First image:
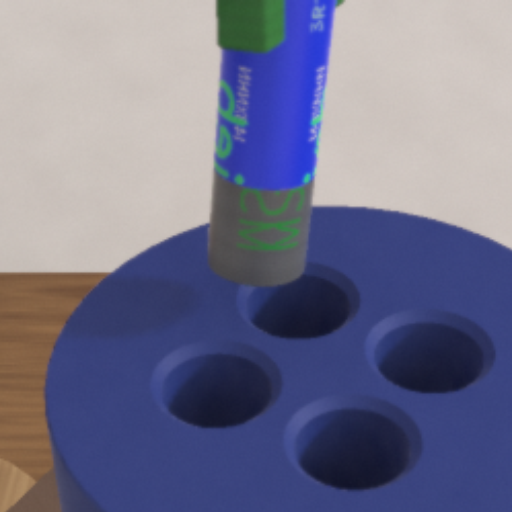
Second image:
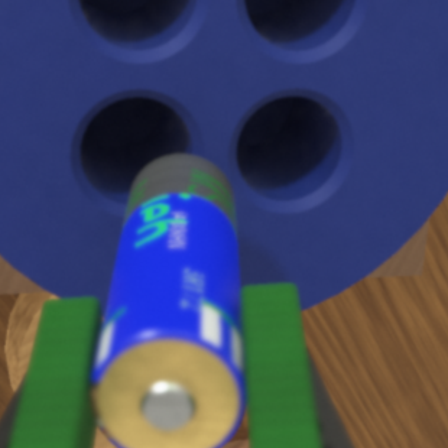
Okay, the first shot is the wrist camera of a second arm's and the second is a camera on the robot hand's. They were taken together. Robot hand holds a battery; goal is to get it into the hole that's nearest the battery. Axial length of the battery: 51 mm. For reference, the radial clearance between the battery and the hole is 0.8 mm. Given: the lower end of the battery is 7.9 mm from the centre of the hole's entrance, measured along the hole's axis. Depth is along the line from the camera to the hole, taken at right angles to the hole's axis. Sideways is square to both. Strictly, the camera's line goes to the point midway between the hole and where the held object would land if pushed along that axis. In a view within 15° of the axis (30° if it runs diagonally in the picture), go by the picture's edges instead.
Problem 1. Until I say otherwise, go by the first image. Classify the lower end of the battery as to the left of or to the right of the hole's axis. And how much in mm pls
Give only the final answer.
left, 6.3 mm
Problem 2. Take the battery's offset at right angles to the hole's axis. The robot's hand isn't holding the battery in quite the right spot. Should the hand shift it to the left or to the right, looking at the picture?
It should shift it to the right.
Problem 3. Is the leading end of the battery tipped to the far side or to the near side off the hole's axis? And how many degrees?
near side, 9.8 degrees
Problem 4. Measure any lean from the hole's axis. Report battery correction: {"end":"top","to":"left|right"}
{"end":"top","to":"left"}
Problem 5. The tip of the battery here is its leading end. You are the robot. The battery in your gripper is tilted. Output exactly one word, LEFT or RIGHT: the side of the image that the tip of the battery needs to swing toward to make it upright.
RIGHT
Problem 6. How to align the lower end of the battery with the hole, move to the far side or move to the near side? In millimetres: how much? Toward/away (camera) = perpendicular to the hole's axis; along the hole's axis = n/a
far side, 1.9 mm
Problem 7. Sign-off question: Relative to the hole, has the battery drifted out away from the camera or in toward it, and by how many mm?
In toward the camera, 1.9 mm
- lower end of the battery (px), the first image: (255, 265)
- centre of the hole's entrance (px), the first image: (298, 299)
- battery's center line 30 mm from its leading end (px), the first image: (274, 62)
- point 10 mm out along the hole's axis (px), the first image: (299, 245)
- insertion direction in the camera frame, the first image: [0.03, 0.69, 0.73]
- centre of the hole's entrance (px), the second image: (138, 155)
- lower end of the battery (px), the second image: (182, 203)
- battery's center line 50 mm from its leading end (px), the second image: (168, 402)
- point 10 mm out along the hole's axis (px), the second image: (147, 178)
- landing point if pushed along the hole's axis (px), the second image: (172, 184)
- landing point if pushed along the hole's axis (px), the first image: (256, 307)
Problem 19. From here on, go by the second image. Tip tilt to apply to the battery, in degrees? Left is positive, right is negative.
+10.3°
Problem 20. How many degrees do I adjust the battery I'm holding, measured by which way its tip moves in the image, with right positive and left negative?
-10.3°
